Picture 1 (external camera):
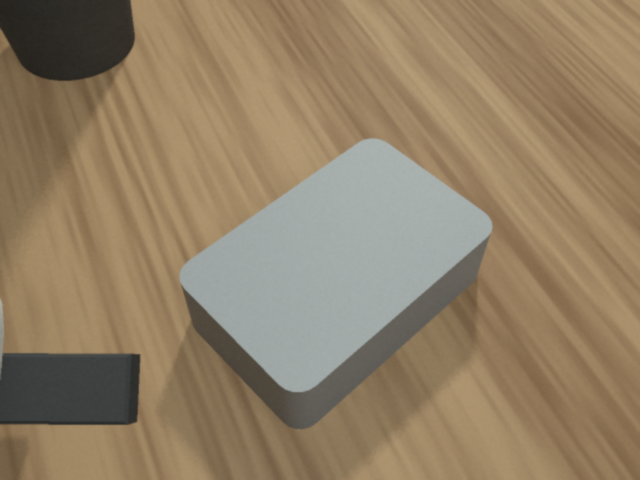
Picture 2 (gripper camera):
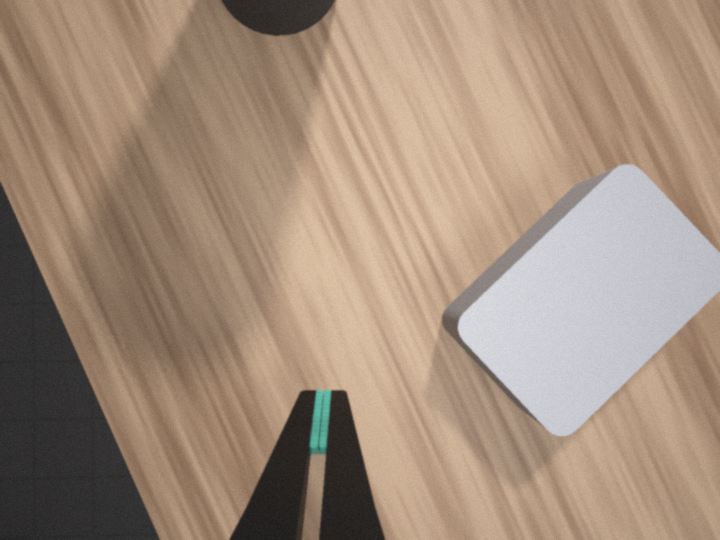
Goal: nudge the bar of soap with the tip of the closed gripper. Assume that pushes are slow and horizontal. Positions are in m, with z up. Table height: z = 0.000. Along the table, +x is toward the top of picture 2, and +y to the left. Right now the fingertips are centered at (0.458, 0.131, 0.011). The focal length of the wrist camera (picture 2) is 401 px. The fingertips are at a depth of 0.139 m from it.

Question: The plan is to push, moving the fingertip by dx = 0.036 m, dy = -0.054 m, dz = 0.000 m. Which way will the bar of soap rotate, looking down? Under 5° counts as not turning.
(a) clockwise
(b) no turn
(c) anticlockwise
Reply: a

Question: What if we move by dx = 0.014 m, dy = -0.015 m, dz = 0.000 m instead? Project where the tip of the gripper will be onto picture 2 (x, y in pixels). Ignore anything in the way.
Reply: (367, 353)
